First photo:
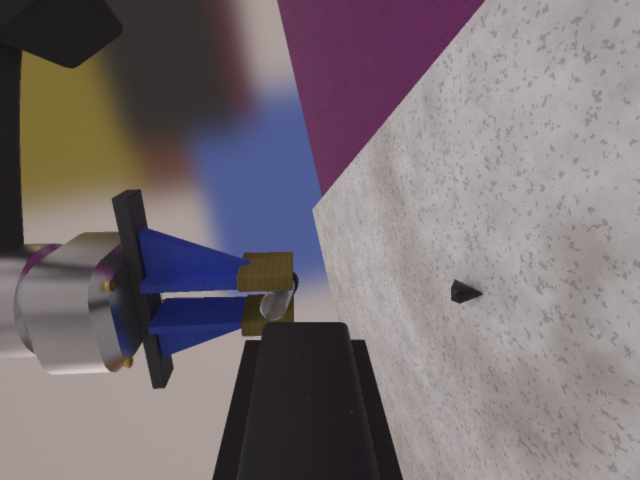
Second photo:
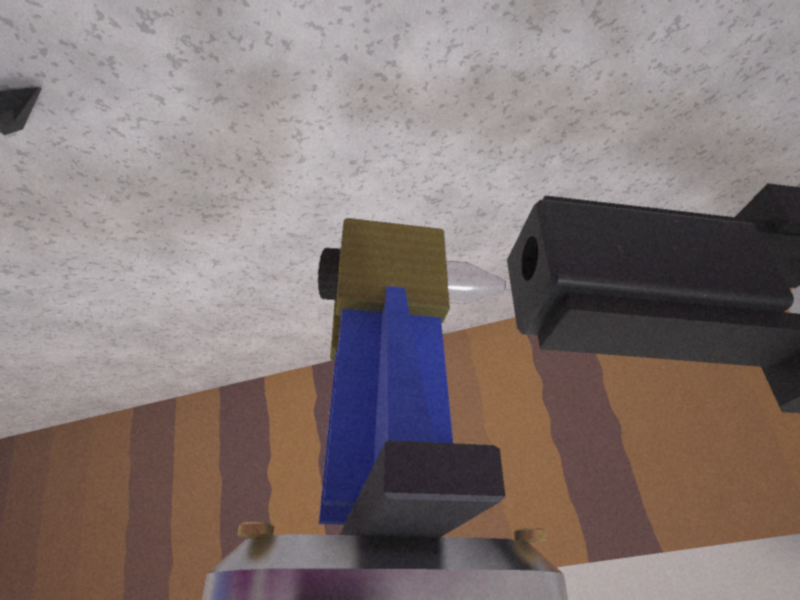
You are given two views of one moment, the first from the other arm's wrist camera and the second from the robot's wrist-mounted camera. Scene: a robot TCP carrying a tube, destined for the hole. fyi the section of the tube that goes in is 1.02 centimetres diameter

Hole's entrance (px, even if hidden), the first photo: [307, 346]
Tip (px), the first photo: [268, 317]
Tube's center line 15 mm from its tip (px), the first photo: [275, 302]
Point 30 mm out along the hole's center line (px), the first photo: [306, 301]
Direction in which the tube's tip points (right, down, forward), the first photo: [-0.05, 0.18, -0.98]
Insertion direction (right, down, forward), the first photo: [0.05, 0.34, -0.94]
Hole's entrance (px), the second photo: [529, 258]
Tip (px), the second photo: [505, 285]
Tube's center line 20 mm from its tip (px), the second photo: [421, 280]
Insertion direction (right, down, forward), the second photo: [0.99, 0.09, 0.11]
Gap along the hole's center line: 9.9 mm
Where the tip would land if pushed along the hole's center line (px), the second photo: [545, 289]
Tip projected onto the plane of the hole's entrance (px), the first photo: [265, 333]

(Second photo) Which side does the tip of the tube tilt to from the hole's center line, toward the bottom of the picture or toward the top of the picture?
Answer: Up

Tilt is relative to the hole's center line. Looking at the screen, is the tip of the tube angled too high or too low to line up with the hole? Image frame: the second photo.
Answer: Too high

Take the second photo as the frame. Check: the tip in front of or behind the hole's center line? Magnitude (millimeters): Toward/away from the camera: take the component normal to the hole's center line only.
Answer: 12.9 mm in front

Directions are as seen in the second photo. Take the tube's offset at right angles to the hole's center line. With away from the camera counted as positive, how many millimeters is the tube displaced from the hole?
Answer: -12.9 mm

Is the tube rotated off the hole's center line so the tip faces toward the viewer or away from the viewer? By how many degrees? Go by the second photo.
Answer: 11 degrees toward

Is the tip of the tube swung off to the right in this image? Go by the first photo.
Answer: No.

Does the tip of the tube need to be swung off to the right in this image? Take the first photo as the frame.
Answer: Yes.

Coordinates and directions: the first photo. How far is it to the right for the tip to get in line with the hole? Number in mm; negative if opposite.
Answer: 14.1

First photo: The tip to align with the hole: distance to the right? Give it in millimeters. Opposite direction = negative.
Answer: 14.1
